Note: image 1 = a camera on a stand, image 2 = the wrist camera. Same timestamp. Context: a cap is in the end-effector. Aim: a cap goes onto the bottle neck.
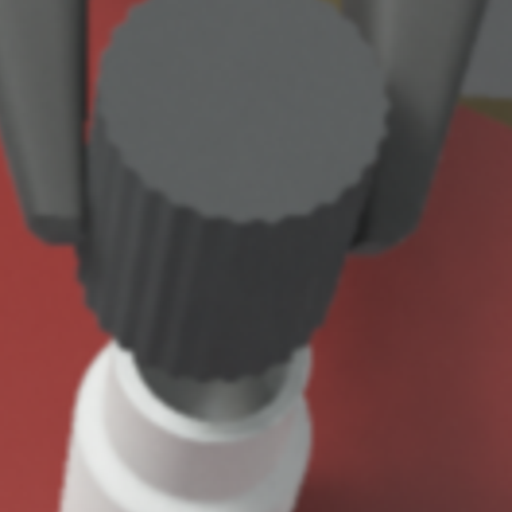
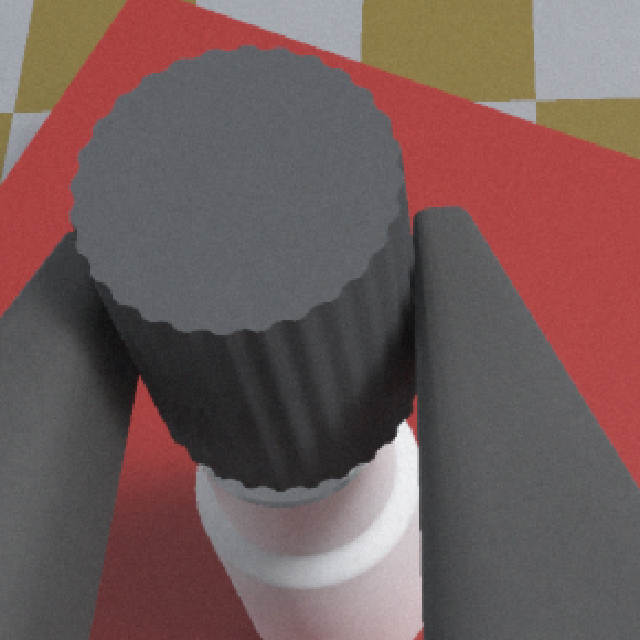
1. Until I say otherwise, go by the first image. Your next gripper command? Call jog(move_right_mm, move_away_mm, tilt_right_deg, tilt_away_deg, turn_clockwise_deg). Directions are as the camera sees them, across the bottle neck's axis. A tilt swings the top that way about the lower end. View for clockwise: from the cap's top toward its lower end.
jog(2.3, -1.0, 0, 0, 0)
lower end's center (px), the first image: (205, 262)
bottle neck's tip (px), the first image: (211, 348)
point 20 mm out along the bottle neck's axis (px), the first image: (234, 249)
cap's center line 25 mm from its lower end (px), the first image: (235, 123)
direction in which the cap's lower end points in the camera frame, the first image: [0.00, 0.56, 0.83]
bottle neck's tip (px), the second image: (286, 410)
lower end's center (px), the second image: (288, 358)
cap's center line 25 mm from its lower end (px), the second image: (245, 215)
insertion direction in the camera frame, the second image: [0.08, 0.54, 0.84]
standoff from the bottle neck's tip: 14.6 mm
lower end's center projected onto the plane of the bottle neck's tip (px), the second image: (308, 423)
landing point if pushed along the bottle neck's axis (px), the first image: (189, 333)
